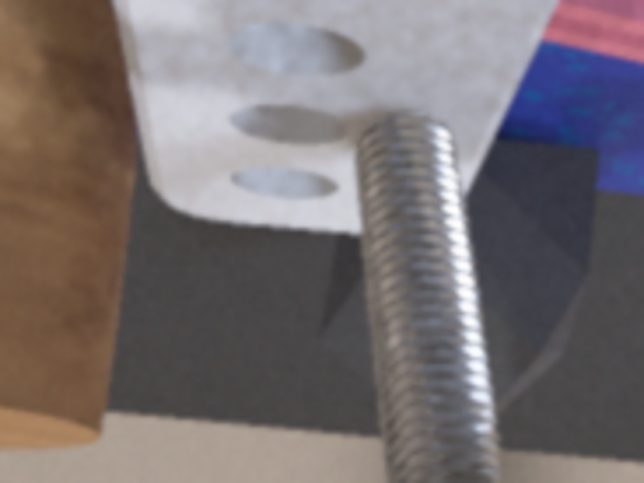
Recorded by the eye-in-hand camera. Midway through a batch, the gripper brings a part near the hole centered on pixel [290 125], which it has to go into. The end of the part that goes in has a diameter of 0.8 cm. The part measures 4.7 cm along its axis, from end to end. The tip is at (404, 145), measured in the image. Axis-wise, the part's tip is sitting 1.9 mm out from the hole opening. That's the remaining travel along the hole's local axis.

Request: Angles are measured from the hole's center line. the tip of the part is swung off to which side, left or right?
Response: left

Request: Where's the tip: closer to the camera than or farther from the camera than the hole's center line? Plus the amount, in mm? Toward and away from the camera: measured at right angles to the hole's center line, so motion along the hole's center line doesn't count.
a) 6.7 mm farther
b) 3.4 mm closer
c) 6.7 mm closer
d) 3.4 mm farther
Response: b

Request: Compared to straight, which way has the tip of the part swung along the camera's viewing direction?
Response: Away from the camera

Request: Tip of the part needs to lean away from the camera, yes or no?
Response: No
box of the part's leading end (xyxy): [354, 107, 454, 182]
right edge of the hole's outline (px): (350, 130)
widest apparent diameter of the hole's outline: 121 px
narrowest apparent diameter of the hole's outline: 39 px
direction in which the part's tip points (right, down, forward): [-0.13, -0.86, 0.49]
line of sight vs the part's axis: 44°
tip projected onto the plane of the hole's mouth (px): (405, 120)
